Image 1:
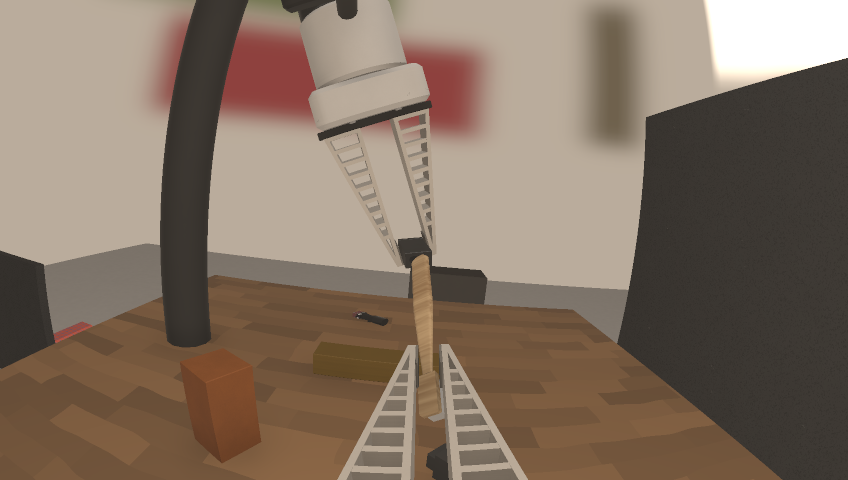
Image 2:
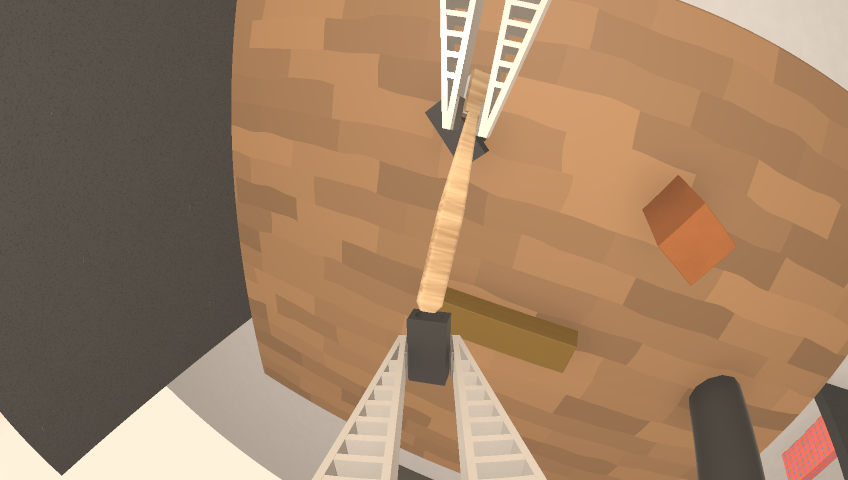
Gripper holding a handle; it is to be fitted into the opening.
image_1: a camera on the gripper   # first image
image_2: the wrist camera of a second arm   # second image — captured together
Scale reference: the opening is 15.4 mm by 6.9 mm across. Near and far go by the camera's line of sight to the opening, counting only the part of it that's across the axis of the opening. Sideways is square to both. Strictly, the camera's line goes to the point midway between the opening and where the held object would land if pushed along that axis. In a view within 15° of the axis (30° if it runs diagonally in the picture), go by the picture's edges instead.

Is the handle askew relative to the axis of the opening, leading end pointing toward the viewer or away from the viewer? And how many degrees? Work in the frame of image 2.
16 degrees toward
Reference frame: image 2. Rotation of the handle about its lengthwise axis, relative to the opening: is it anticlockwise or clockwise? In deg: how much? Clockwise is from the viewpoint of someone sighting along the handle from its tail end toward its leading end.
32 degrees anticlockwise
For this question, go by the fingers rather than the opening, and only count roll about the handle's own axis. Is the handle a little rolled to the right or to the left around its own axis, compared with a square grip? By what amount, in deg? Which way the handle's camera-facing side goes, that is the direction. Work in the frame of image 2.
30 degrees right
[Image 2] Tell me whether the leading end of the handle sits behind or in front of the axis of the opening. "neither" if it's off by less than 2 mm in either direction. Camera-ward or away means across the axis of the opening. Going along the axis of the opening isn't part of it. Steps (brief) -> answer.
Image 2: leading end at (427, 311), opening at (429, 315)
Image 1: leading end at (419, 257), opening at (418, 259)
Let g be the gap along the axis, d the offset away from image 2's camera, and s the offset to the right in image 2
s ≈ -0.8 mm
In image 2 it looks 2.2 mm out along the axis: 0.88 g + 0.47 d = 2.2
In image 1 it looks -1.0 mm out along the axis: 0.38 g + 0.9 d - 0.2 s = -1.0
Solving: g = 4.1 mm, d = -3.0 mm
Answer: in front
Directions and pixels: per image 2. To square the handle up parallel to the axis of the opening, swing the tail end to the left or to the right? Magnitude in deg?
13 degrees left
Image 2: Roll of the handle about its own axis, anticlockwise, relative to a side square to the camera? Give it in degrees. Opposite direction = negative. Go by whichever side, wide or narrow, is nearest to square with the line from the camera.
22
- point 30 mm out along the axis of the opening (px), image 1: (427, 273)
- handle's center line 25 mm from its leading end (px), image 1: (421, 279)
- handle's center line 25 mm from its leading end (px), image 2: (438, 263)
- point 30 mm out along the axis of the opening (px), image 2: (429, 261)
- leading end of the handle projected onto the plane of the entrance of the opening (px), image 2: (427, 318)
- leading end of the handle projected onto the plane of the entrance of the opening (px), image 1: (418, 255)
